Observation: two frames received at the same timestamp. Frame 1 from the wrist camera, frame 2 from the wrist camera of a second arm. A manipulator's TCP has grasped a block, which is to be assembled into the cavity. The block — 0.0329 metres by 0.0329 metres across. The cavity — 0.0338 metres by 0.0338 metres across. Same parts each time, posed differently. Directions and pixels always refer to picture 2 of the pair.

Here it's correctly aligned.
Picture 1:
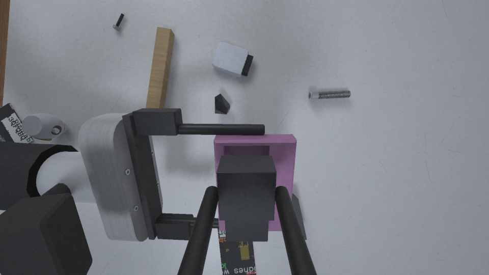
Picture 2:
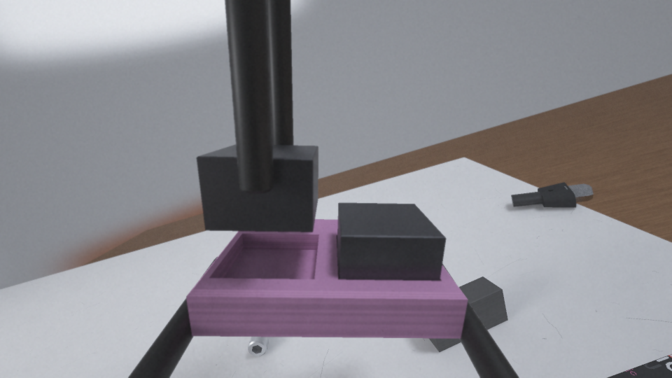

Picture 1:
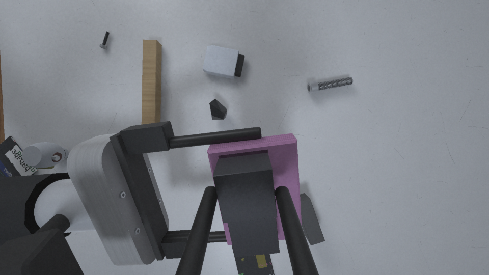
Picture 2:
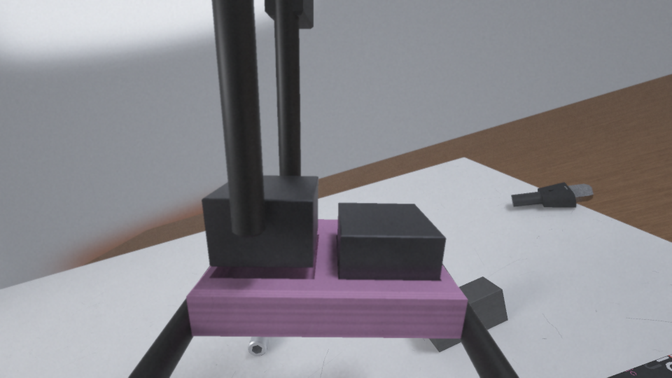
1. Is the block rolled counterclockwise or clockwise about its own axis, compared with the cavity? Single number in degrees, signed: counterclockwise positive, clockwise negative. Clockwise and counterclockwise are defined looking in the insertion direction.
0
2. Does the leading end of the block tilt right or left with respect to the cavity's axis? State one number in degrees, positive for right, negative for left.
0
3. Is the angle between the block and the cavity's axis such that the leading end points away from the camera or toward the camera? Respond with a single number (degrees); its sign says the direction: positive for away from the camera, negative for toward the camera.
0

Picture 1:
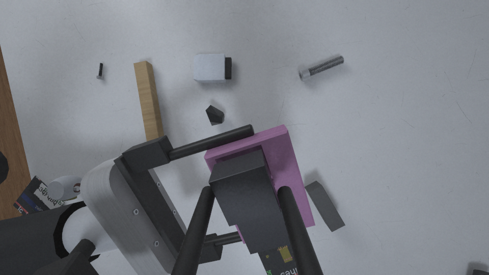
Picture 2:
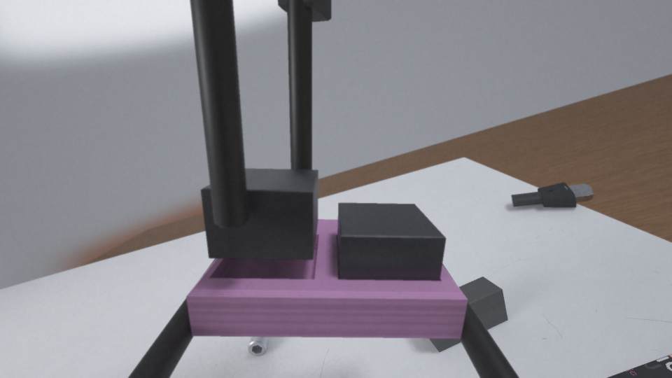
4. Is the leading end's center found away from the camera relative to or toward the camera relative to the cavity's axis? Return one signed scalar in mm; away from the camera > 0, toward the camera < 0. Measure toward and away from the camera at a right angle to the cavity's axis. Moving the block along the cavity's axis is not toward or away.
0.0
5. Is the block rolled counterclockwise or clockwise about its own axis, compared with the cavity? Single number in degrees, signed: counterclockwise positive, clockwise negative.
0
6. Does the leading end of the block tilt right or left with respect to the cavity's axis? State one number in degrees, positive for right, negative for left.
0
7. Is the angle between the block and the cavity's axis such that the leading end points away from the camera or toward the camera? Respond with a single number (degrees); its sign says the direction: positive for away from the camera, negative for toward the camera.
0
